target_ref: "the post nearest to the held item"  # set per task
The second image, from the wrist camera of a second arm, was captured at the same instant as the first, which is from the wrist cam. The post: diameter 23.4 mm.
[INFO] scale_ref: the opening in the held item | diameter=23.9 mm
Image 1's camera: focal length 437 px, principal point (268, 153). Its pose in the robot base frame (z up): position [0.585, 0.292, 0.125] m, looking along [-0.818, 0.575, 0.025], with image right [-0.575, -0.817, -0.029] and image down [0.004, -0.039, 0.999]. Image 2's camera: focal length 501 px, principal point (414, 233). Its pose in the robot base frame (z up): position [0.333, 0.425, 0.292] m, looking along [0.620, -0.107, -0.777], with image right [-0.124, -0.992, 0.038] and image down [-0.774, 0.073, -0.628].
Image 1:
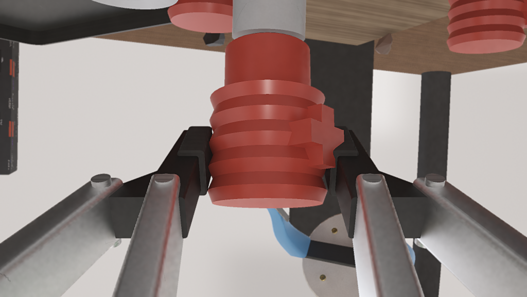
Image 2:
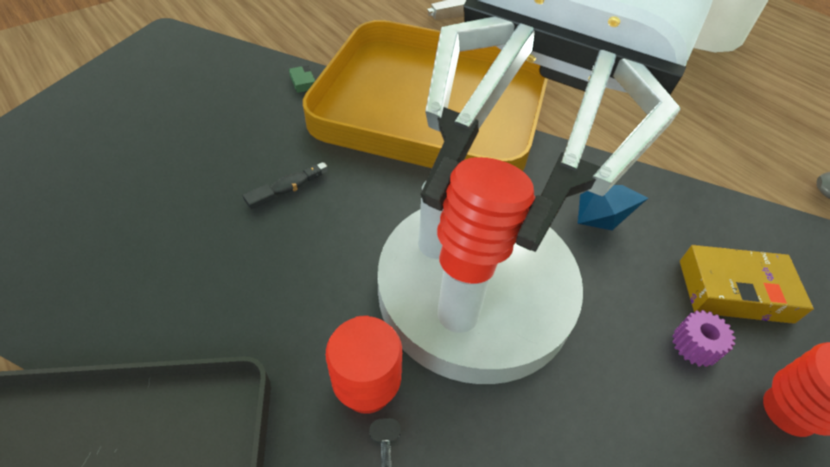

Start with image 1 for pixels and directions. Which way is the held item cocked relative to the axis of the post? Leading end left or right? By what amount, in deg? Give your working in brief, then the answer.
Leading end at (267, 51)
30 mm back along its center line: (267, 141)
If it were straight, that would be at (264, 144)
The difference has a component of 2.5 px right
At about 3.13 px/mm, that's 2.5 / 3.13 = 0.8 mm
Its rear end leans asin(0.8 / 30) = 2° that way, so its leading end points left
Answer: left, 2°
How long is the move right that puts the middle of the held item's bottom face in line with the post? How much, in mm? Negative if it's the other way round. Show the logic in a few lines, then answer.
Leading end at (267, 51), post at (268, 38)
Gap along the axis ≈ 3.9 mm
Pushed straight on, it lands at (267, 39)
Its miss has a component of 0.6 px left
Scale that way ≈ 3.1 px/mm
Offset = 0.6 / 3.1 = 0.2 mm
Answer: +0.2
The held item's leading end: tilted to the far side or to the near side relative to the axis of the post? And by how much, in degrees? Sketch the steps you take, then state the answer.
If it were straight, the held item would be seen about 78° from end-on
It's seen about 65° from end-on
Its rear end leans 78 - 65 = 13° to the near side, so its leading end points to the far side
Answer: far side, 13°
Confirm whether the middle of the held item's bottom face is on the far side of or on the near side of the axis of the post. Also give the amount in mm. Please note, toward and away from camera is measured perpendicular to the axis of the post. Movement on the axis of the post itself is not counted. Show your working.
Image 1: leading end at (267, 51), post at (268, 38)
Image 2: leading end at (466, 263), post at (468, 264)
Let g be the gap along the axis, d the offset away from image 1's camera, and s the offset to the right in image 1
s ≈ -0.2 mm
In image 1 it looks 4.3 mm out along the axis: 0.97 g + 0.23 d = 4.3
In image 2 it looks 0.5 mm out along the axis: 0.59 g - 0.78 d - 0.21 s = 0.5
Solving: g = 3.9 mm, d = 2.3 mm
Answer: far side, 2.3 mm
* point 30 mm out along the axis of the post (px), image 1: (265, 132)
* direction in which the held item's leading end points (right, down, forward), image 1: [0.00, -0.98, 0.20]
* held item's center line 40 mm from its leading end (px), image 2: (488, 196)
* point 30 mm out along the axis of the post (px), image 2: (476, 225)
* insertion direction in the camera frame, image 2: [-0.04, 0.63, 0.78]
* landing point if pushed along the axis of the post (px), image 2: (466, 267)
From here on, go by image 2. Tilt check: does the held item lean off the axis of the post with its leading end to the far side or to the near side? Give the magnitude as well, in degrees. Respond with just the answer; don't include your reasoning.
near side, 12°
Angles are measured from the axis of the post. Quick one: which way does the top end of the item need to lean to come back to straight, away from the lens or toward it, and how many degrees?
Toward the lens, 12°
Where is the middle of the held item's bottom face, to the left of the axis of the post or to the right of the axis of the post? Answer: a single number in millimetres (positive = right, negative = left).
-0.8
